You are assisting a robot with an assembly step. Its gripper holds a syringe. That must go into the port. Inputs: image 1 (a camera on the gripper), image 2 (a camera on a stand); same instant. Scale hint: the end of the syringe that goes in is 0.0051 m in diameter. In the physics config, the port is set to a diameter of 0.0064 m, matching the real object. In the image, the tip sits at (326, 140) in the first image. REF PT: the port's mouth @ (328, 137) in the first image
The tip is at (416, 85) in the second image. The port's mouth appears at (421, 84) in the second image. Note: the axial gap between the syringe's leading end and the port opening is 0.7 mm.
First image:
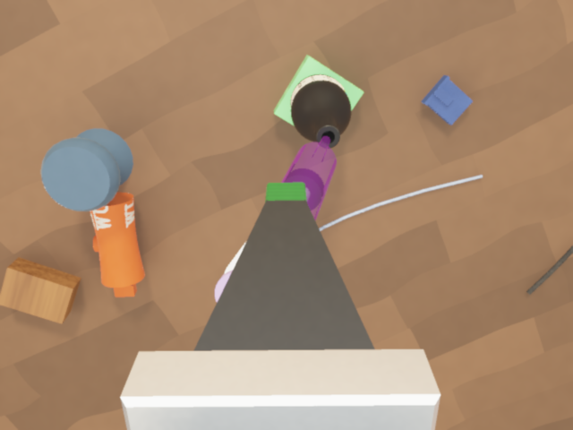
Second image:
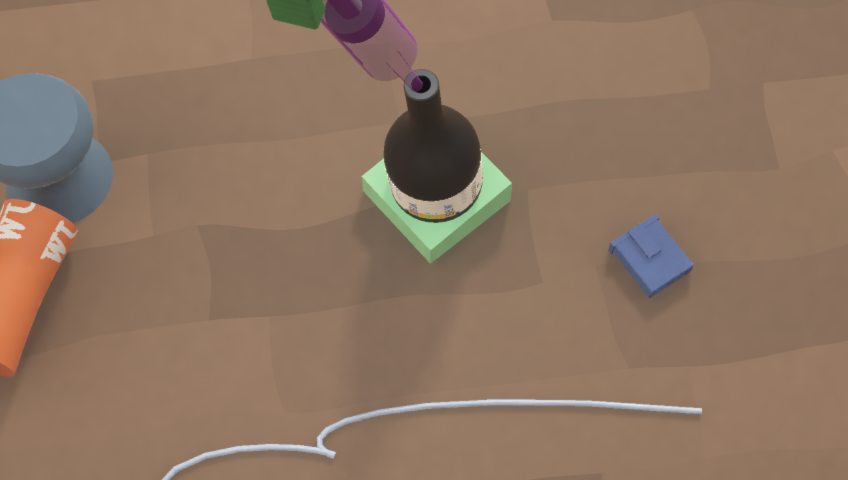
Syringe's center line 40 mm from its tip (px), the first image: (308, 178)
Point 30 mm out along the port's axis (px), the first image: (333, 157)
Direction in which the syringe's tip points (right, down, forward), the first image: [0.25, -0.51, 0.82]
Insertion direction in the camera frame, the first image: [0.00, -0.42, 0.91]
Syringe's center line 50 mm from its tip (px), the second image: (354, 12)
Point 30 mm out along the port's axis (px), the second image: (413, 36)
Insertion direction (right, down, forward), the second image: [0.07, 0.35, 0.93]
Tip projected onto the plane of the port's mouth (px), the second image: (416, 86)
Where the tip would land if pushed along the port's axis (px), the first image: (325, 139)
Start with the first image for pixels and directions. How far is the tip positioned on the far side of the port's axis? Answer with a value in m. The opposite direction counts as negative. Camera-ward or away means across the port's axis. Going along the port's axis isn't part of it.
0.001
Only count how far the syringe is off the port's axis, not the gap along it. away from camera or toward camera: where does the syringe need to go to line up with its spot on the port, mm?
toward camera, 1 mm
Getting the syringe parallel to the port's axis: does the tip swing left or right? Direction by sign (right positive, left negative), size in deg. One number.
-16
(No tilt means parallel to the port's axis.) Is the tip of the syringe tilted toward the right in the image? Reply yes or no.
yes
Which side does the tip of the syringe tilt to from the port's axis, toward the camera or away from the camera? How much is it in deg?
Toward, 2 deg
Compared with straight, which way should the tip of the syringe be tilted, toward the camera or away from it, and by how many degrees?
Away from the camera, 2°
